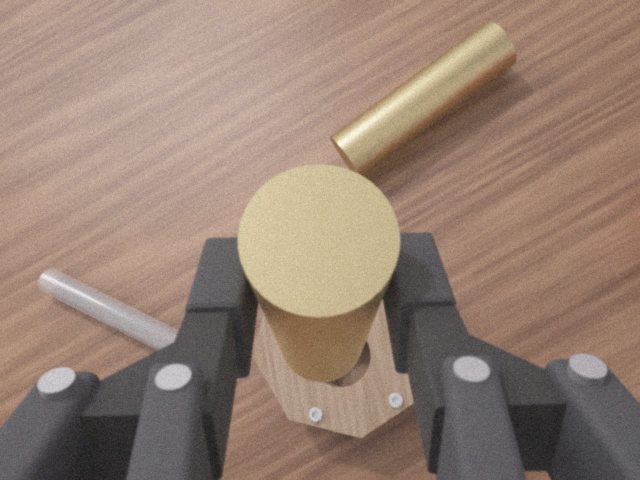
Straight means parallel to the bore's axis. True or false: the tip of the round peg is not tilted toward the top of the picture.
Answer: True
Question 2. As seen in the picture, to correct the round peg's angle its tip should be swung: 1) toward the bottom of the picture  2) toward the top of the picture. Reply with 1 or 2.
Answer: 2
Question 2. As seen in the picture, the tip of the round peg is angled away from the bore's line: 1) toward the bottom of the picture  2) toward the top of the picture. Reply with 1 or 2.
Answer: 1
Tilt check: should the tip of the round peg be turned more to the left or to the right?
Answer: right
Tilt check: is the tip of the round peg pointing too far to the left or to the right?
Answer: left
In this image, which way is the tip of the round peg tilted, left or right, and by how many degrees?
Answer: Left, 11 degrees
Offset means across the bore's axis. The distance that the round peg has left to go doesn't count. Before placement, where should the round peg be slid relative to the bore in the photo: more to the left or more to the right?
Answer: It should be slid more to the left.
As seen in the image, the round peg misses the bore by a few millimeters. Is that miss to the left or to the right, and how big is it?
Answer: To the right, 6.4 mm
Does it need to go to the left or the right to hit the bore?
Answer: left
